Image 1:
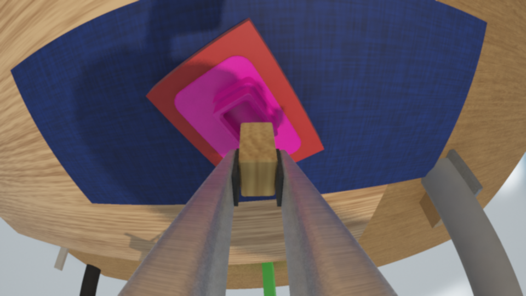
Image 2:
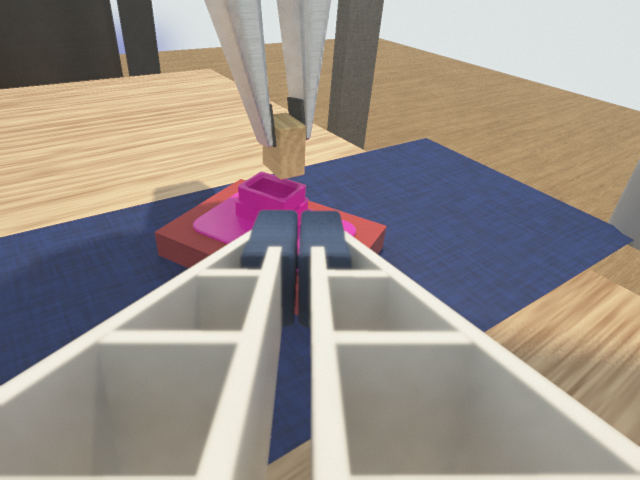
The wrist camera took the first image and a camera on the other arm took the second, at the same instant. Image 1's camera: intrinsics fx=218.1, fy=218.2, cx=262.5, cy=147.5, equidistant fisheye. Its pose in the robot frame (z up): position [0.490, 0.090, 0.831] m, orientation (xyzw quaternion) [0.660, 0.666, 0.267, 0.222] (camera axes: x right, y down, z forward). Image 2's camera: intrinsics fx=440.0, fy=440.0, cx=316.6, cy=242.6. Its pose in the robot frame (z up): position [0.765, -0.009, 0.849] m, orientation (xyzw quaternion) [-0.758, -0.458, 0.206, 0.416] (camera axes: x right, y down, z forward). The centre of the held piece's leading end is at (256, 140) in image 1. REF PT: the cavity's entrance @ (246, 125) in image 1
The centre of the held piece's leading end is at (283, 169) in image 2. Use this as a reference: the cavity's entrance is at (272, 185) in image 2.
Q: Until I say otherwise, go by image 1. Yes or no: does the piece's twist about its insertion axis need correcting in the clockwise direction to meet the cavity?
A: No
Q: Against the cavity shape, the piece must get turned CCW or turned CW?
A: CCW
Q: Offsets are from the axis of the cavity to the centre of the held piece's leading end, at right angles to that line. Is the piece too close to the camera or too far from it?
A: Too far
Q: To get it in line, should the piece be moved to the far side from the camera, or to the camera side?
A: To the camera side, 2.7 mm.
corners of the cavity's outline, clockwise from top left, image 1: (221, 116), (247, 102), (270, 133), (245, 145)
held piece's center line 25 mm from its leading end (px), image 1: (257, 175)
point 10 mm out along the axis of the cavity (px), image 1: (246, 136)
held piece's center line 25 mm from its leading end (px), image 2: (283, 126)
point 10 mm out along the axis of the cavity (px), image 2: (272, 169)
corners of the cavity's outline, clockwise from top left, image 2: (246, 185), (262, 174), (297, 185), (282, 197)
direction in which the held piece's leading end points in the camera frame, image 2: [-0.05, 0.82, 0.56]
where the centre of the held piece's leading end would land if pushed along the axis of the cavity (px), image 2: (282, 185)
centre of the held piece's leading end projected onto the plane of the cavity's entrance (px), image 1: (256, 129)
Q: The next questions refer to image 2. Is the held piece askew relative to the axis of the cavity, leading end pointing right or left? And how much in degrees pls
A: right, 1°
